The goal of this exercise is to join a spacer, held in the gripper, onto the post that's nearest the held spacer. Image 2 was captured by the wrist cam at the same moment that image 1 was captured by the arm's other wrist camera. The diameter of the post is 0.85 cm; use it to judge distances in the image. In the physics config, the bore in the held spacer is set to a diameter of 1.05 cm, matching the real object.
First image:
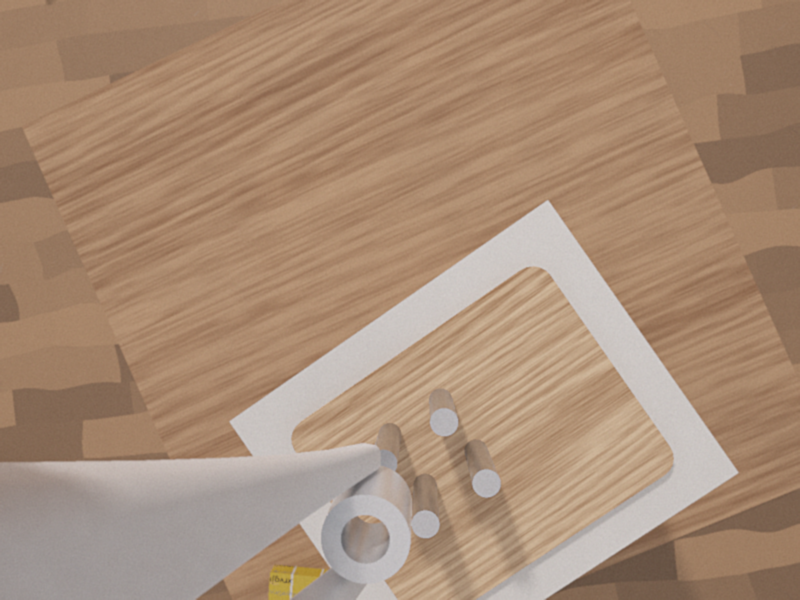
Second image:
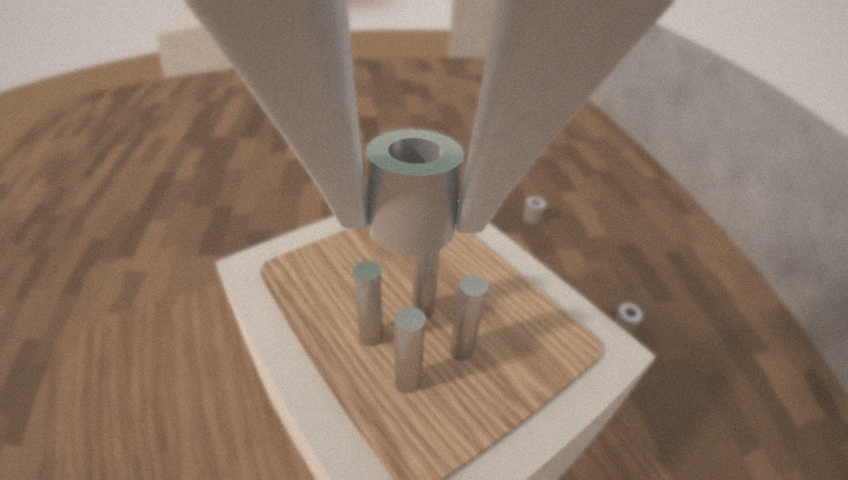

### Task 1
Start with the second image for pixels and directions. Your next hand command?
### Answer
It's lined up and straight, so push it straight on.
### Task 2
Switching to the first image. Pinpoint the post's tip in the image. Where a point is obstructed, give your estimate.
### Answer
(383, 463)
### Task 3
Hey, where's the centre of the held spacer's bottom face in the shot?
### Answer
(373, 502)
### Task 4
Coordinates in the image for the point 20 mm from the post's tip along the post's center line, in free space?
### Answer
(377, 487)
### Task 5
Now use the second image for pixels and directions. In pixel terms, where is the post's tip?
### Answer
(410, 318)
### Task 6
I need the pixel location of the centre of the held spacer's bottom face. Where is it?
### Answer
(411, 227)
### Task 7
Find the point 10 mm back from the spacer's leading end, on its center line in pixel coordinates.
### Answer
(413, 189)
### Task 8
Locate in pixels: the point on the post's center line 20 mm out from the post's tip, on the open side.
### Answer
(412, 264)
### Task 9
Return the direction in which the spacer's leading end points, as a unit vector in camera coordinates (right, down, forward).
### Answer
[-0.05, 0.77, 0.64]
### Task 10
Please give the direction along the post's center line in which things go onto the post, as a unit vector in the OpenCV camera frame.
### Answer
[-0.05, 0.77, 0.64]
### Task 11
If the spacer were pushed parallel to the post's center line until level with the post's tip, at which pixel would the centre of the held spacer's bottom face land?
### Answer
(408, 318)
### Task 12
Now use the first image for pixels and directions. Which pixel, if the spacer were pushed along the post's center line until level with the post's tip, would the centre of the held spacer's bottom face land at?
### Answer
(383, 461)
